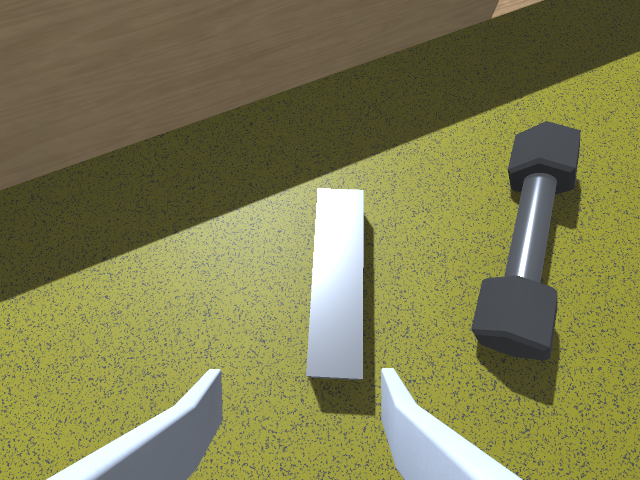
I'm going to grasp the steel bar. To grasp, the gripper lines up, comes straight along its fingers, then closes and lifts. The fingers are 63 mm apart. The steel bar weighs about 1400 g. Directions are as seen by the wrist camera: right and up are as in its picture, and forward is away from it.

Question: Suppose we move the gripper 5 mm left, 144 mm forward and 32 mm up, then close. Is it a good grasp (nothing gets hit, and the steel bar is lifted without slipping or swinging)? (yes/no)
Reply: no

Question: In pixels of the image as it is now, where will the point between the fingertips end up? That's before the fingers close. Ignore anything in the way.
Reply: (304, 277)

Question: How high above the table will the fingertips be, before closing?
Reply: 13 mm
